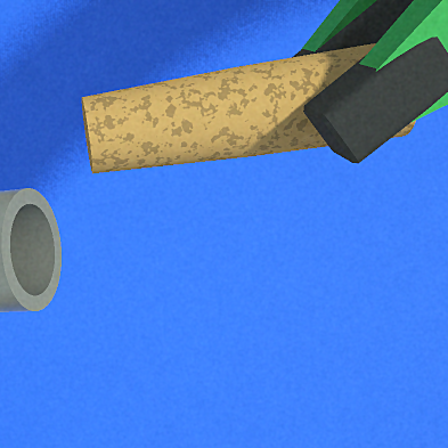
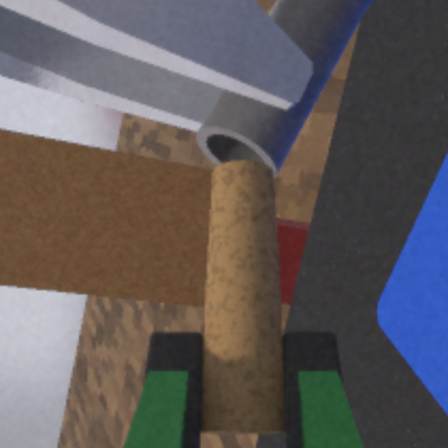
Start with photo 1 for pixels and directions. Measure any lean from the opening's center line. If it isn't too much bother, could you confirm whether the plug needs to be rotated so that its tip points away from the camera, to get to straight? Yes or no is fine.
Yes

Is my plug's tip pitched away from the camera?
No.

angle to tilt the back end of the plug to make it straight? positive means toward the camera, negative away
+26.8°

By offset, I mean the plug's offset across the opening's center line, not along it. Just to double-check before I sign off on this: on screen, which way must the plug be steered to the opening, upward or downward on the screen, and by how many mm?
Downward, 15 mm

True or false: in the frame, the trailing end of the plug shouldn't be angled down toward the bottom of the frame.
False

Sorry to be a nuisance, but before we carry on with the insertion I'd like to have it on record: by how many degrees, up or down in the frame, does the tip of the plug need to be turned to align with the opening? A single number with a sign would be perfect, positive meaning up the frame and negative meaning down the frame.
+2.5°

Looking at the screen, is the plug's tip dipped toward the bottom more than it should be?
Yes
